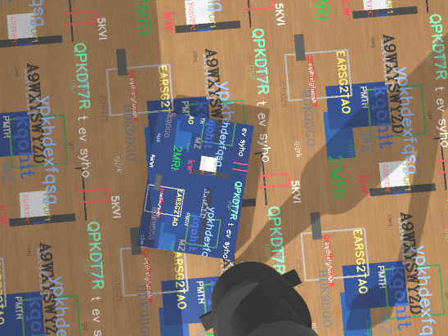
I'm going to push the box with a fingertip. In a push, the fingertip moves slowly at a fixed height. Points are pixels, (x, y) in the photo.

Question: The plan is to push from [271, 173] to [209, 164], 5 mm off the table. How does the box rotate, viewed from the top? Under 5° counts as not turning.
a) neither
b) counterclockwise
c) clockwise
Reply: b
